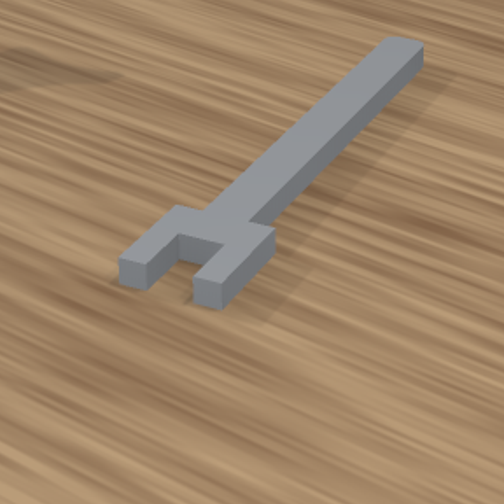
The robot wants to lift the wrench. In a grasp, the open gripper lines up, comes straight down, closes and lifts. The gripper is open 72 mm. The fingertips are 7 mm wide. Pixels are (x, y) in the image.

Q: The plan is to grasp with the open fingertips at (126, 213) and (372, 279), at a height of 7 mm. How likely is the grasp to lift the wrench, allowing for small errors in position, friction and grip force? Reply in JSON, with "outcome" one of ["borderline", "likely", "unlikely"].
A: {"outcome": "borderline"}
